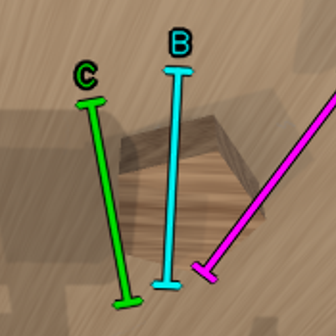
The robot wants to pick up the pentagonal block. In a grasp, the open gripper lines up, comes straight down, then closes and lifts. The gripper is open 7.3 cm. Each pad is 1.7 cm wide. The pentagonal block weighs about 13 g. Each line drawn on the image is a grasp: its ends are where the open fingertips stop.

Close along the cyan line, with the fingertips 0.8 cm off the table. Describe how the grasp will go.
It's held firmly, and lifts cleanly.
